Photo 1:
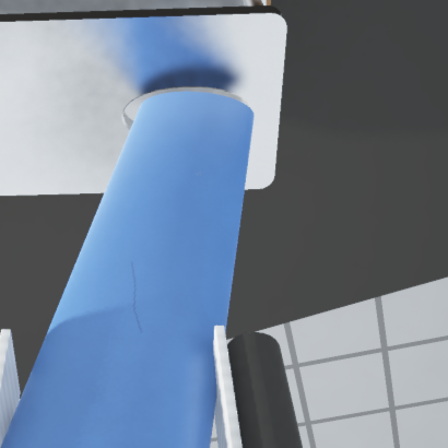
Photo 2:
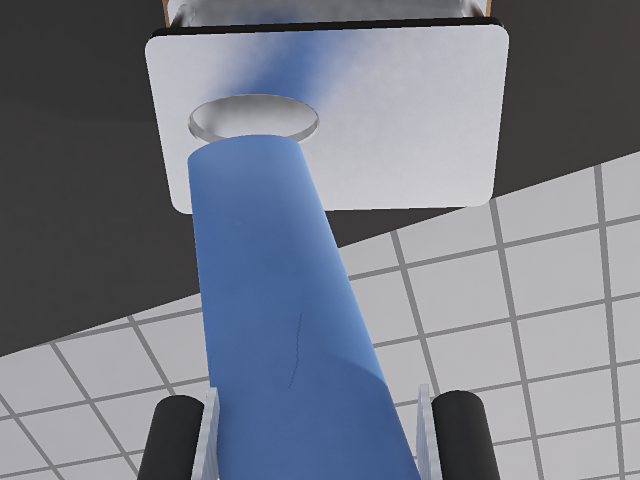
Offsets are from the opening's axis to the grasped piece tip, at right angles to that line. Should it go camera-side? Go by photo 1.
No.

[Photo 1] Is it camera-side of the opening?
Yes.

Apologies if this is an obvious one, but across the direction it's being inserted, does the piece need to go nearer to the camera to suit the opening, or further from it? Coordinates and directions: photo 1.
further

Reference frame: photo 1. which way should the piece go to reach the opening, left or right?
left

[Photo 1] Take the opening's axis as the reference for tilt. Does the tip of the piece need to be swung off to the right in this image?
No.

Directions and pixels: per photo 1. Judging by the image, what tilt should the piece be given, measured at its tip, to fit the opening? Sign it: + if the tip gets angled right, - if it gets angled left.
-11.3°

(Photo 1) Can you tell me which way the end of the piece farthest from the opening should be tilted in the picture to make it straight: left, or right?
Right
